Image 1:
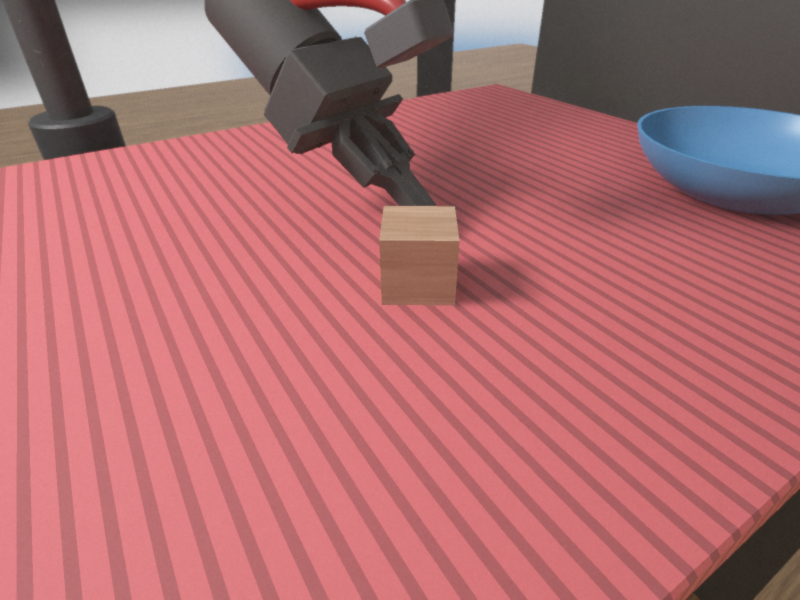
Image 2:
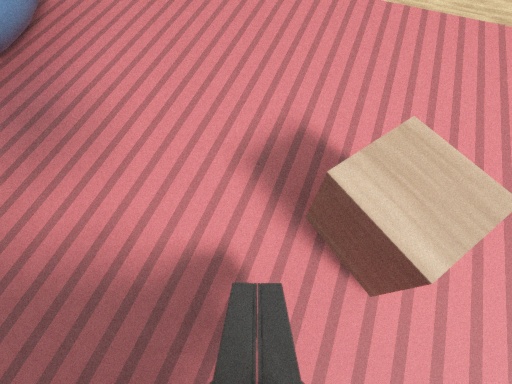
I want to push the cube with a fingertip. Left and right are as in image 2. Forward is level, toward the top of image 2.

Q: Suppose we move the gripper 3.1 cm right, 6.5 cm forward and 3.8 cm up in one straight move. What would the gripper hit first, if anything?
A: The cube
